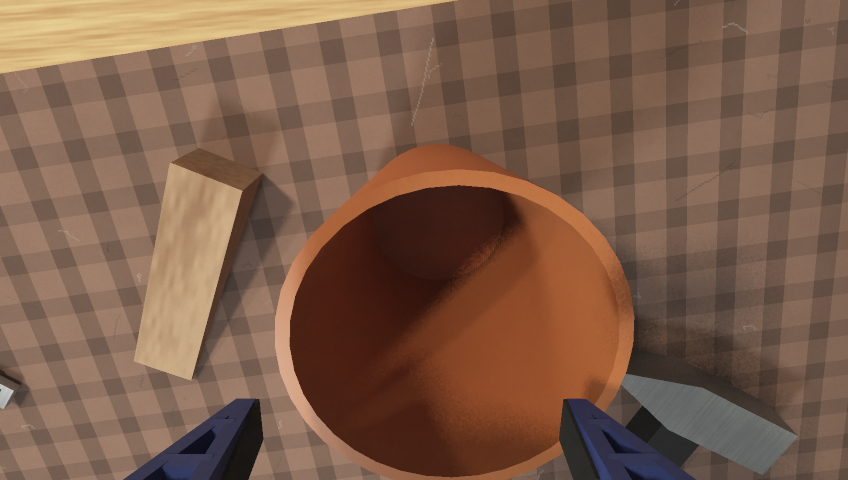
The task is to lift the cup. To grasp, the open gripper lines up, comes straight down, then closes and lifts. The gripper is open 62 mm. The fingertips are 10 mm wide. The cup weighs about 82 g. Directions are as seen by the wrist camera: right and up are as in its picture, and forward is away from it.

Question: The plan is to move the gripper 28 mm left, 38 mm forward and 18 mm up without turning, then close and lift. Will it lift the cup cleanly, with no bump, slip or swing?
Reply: Yes

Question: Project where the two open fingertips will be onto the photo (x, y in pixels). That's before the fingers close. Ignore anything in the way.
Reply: (197, 308) and (424, 309)

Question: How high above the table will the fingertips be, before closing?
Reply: 83 mm
